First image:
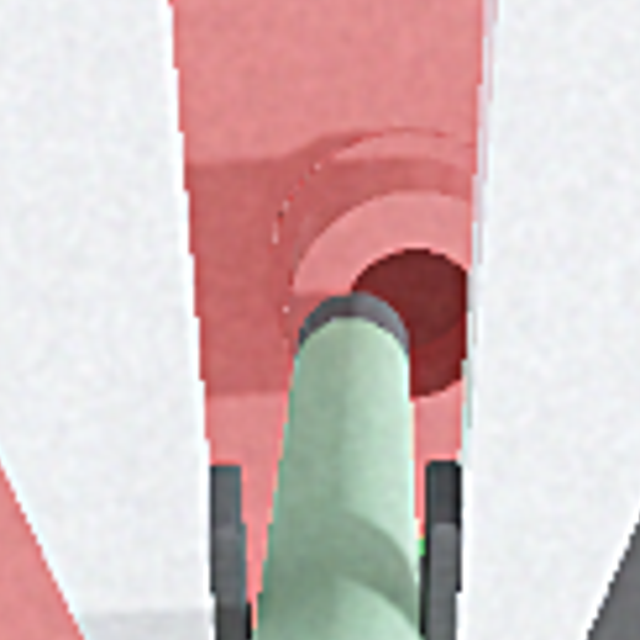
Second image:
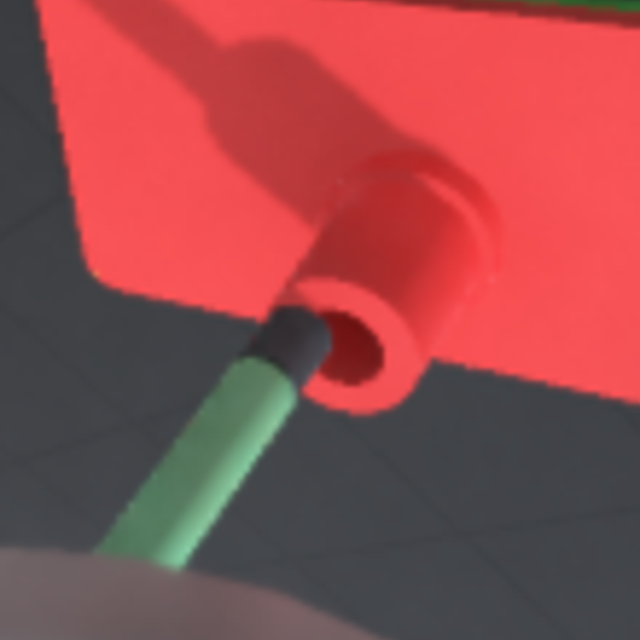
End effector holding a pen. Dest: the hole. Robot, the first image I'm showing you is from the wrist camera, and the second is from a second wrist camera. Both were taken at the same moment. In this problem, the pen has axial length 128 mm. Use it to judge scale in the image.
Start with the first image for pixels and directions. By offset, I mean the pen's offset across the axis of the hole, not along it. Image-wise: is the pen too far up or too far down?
Too far down

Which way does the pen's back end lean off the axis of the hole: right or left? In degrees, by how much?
Left, 1°
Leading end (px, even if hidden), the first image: [352, 346]
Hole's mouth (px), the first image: [413, 324]
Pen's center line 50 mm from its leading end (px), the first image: [344, 499]
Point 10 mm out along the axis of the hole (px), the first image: [418, 349]
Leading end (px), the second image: [302, 329]
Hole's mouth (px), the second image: [339, 348]
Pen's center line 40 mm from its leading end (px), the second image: [164, 523]
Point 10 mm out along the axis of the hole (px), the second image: [308, 395]
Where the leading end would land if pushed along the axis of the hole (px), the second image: [302, 328]
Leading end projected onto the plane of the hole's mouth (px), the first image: [352, 345]
